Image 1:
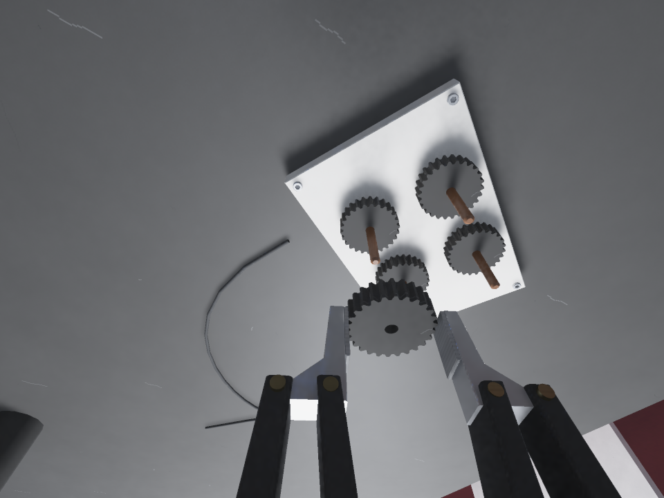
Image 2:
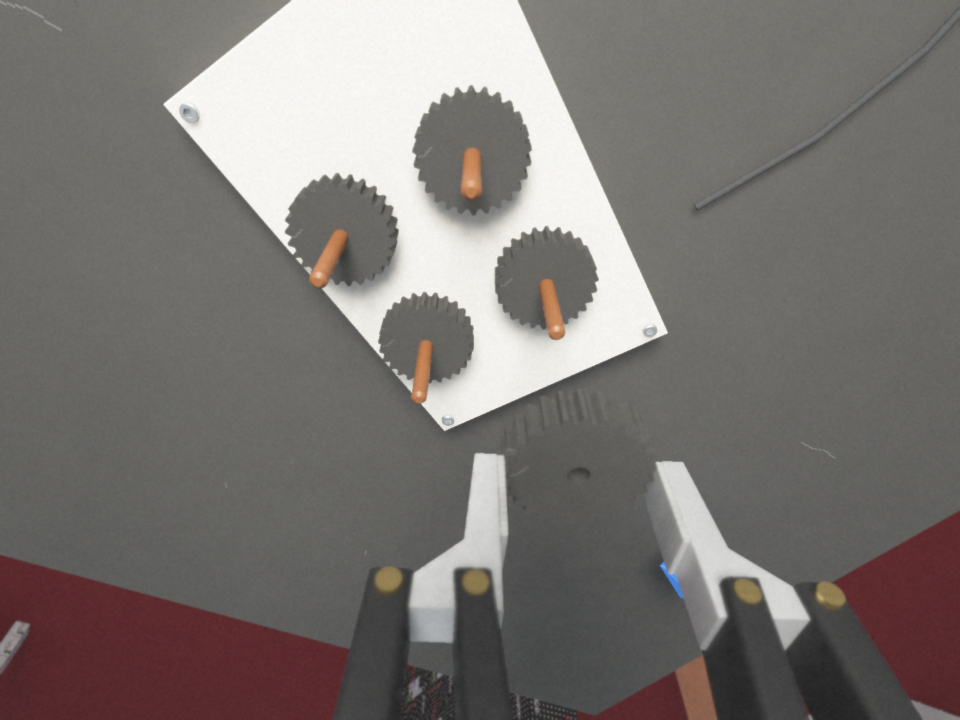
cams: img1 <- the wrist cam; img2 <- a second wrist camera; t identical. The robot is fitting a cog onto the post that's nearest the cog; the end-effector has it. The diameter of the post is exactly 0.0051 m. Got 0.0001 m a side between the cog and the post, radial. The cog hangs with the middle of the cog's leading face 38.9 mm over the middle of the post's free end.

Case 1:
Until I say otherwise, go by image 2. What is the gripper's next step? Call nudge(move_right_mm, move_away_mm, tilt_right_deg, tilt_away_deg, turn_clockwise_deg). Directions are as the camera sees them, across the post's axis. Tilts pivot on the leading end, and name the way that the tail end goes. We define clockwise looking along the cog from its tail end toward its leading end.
nudge(1.9, -5.7, 0, 0, 0)
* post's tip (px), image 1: (375, 262)
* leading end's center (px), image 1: (388, 310)
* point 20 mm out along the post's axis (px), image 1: (380, 289)
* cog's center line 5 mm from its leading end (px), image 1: (389, 319)
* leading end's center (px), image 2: (572, 445)
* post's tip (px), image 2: (557, 335)
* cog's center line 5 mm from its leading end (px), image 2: (575, 460)
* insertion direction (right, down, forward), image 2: [0.00, -0.59, 0.81]
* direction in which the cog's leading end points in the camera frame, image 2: [0.00, -0.59, 0.81]
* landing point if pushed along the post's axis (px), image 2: (554, 351)
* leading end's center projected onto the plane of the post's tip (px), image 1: (377, 253)
